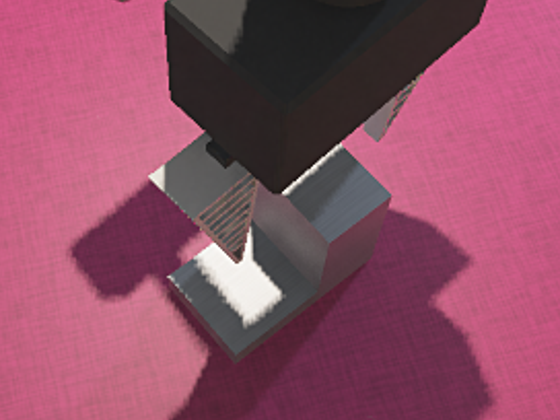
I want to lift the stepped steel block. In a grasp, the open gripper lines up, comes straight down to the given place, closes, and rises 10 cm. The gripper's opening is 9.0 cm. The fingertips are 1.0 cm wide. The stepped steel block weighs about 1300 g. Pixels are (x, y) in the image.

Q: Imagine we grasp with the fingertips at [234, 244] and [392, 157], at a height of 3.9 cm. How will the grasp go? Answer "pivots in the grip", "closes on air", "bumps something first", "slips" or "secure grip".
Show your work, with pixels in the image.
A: Way in: clear.
The fingers overlap it by 3.0 cm from their tips.
Width at the pads: 3.9 cm
Once gripped, the pads press on it about 5° from head-on.
Weight: about 1300 g
Center of mass: [299, 229], 1.1 cm horizontally from the middle of where it's gripped
The pads can hold that.
Answer: secure grip
